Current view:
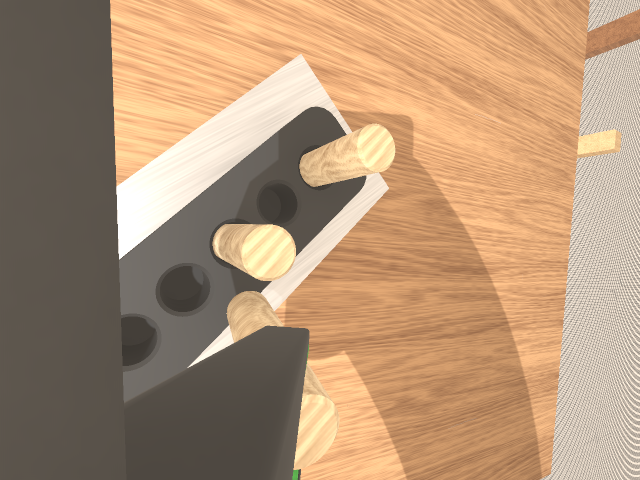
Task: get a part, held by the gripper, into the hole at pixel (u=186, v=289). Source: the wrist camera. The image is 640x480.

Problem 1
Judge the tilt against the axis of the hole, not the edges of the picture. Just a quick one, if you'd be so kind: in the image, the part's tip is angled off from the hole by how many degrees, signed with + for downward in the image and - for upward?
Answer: -7°
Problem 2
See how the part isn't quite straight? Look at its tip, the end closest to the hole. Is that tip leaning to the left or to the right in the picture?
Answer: Right
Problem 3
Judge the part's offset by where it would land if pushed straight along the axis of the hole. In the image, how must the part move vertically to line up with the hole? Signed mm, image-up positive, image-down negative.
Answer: +7.3 mm
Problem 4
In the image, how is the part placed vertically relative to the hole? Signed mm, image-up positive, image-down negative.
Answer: -7.3 mm
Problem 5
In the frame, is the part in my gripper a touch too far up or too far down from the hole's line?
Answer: down
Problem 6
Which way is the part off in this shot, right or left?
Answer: It's off to the right.
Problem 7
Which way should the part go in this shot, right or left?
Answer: It should go left.
